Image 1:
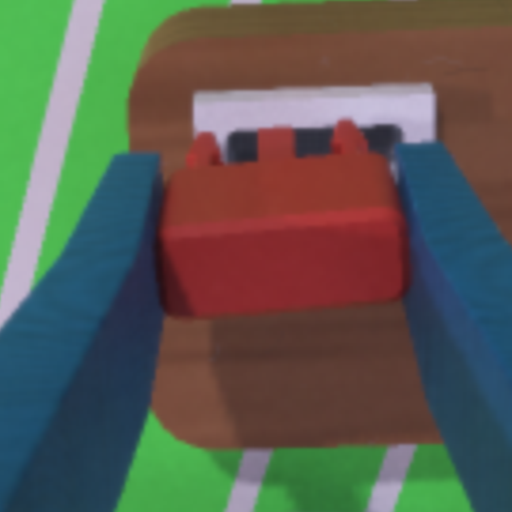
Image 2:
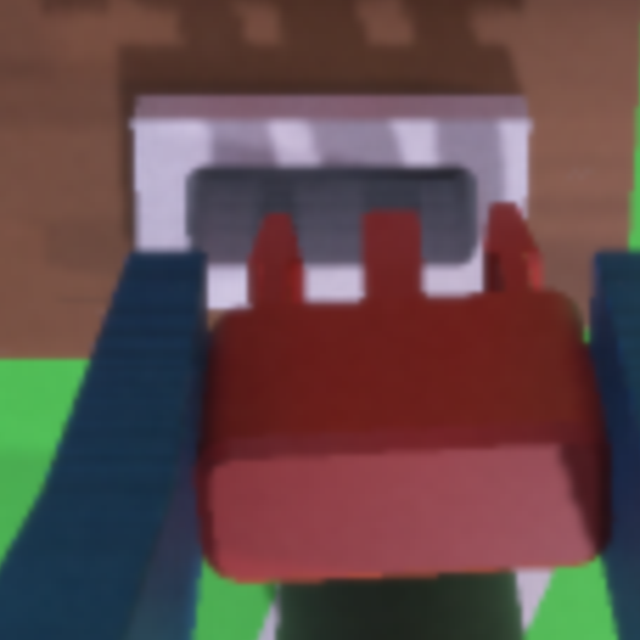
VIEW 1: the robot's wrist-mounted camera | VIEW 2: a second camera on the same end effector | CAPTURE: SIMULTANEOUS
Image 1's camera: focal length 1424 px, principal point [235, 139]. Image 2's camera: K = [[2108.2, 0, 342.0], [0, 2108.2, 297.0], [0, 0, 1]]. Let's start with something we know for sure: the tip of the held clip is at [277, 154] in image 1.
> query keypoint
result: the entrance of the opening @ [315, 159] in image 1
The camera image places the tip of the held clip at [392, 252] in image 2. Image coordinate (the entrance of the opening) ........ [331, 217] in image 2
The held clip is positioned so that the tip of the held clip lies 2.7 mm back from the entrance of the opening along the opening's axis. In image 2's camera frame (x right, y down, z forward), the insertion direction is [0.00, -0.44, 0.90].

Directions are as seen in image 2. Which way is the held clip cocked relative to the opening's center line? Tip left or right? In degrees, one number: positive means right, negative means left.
0
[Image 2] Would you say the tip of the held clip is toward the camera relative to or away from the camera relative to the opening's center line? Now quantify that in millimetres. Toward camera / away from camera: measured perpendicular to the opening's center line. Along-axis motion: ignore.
away, 2 mm
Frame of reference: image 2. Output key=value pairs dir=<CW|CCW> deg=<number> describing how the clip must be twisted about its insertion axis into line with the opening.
dir=CW deg=3
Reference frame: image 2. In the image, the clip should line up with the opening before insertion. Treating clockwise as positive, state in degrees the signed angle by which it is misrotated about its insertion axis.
-3°
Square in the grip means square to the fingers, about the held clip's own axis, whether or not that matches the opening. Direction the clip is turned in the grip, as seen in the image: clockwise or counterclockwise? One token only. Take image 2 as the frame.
counterclockwise
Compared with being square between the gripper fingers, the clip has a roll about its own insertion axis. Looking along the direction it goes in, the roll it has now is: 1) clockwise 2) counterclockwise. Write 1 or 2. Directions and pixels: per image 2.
2
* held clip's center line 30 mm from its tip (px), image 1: [281, 242]
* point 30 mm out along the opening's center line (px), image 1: [325, 247]
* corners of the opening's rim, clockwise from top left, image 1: [224, 130], [404, 124], [405, 187], [227, 194]
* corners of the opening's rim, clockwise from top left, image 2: [184, 166], [478, 166], [475, 266], [187, 266]
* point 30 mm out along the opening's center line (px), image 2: [329, 408]
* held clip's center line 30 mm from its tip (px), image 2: [402, 453]
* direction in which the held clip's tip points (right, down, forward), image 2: [0.00, -0.44, 0.90]
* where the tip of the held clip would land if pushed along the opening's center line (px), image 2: [391, 238]
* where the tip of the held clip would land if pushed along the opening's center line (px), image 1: [277, 147]
